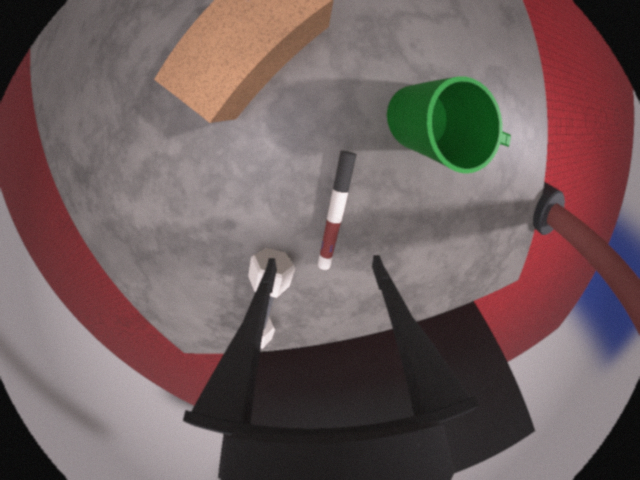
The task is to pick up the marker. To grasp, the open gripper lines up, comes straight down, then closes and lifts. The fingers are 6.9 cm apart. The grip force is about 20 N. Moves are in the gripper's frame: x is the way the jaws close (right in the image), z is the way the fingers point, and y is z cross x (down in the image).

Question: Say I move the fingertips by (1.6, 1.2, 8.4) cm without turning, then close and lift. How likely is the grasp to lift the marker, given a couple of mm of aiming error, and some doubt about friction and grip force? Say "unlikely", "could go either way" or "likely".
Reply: unlikely

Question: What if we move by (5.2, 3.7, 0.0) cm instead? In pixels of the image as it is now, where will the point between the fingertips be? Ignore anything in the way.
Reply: (386, 294)

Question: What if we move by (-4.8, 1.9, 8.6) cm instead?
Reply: (277, 227)

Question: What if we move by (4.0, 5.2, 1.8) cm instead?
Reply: (366, 292)

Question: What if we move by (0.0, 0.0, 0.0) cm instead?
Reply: (324, 262)

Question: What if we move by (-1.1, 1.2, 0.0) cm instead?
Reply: (309, 275)

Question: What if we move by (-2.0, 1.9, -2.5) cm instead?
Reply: (297, 307)

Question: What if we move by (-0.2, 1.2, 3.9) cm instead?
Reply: (320, 245)

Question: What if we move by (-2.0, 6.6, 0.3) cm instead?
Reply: (302, 316)
